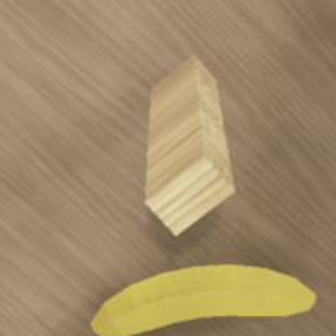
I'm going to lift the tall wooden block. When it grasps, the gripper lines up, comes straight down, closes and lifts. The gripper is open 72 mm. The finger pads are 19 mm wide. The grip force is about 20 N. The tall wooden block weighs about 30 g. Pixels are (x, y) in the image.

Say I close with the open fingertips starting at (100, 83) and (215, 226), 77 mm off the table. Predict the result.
It's held firmly, and lifts cleanly.
